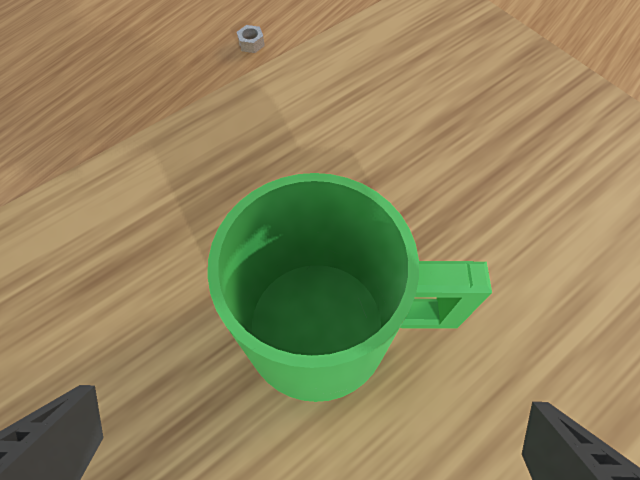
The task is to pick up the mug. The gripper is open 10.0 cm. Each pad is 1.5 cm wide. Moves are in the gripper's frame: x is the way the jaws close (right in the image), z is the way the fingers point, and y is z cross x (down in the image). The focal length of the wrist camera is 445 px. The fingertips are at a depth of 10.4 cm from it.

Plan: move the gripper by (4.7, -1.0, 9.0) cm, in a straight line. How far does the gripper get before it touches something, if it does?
About 4.3 cm

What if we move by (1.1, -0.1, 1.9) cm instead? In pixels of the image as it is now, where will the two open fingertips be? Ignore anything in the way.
(173, 365) and (540, 378)

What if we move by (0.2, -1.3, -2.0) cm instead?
(47, 428) and (597, 450)
